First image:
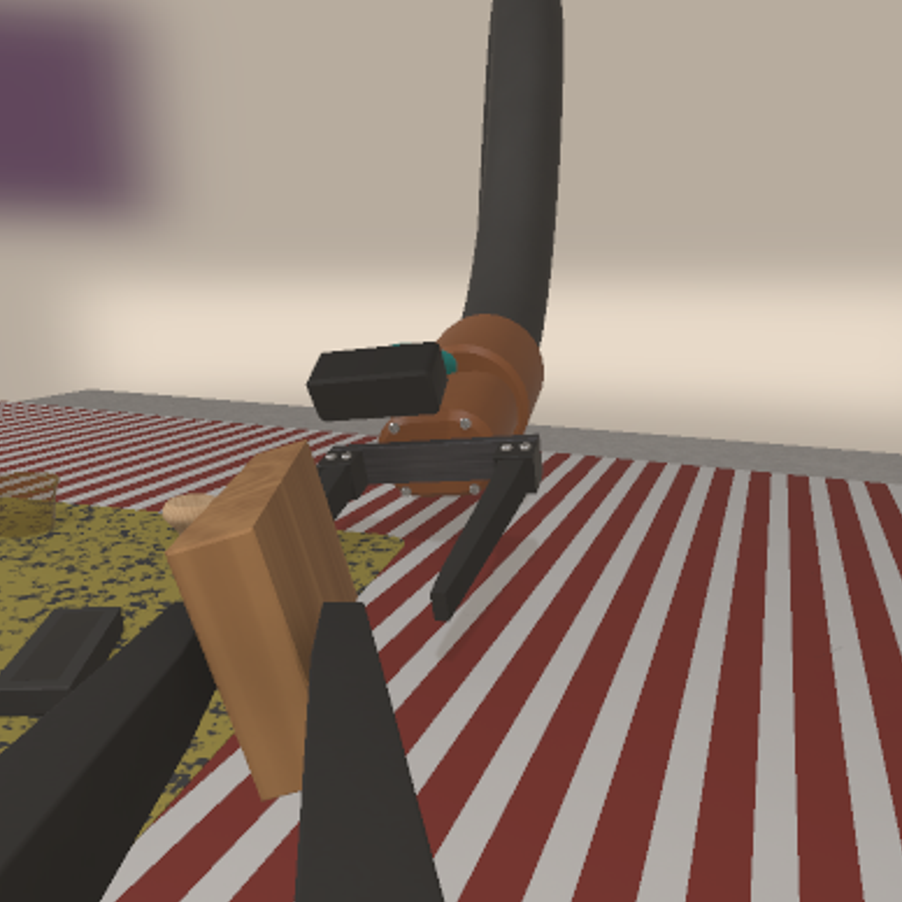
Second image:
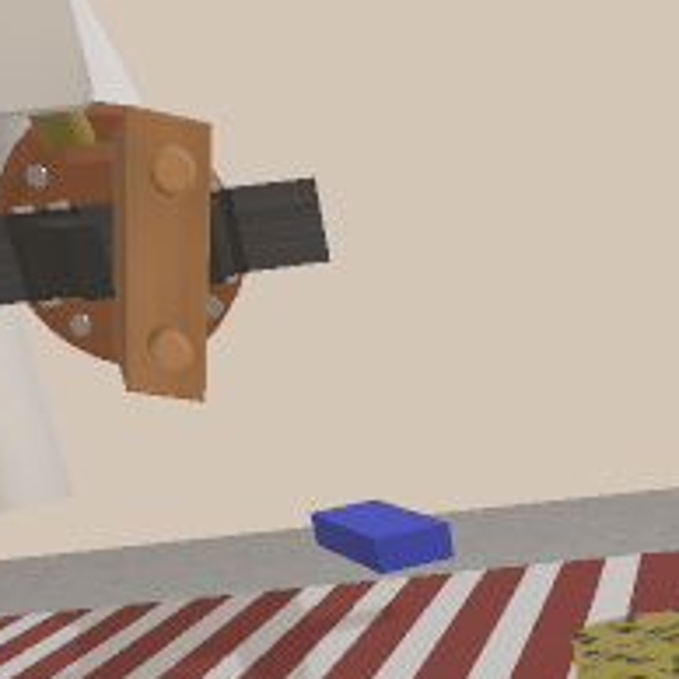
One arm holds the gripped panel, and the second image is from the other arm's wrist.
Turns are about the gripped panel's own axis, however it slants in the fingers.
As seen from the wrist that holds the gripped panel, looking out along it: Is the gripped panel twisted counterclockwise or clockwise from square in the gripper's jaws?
Counterclockwise

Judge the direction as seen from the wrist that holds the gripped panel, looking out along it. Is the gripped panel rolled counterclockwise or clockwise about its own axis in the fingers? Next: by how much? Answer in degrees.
16 deg counterclockwise

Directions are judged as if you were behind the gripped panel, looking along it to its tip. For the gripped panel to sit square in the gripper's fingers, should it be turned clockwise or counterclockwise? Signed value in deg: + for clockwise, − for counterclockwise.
16

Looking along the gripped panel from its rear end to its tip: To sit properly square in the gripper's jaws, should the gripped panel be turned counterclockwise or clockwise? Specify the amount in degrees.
16 deg clockwise
